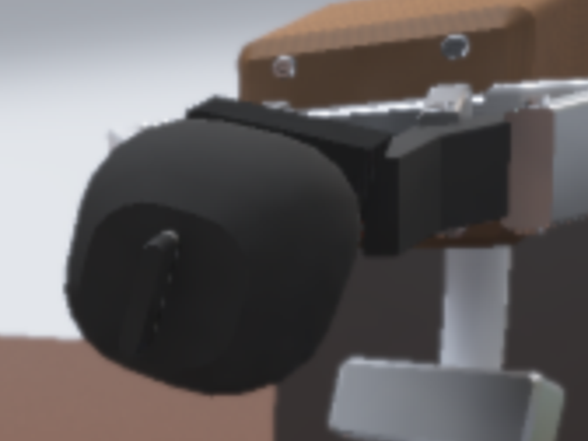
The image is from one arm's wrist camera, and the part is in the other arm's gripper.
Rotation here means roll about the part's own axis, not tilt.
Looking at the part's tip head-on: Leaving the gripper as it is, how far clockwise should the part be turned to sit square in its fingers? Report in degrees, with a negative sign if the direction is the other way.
-18.8

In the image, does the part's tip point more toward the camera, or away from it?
toward

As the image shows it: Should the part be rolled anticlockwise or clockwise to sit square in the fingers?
anticlockwise

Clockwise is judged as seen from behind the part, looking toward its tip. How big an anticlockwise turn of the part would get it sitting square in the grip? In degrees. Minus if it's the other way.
-18.8
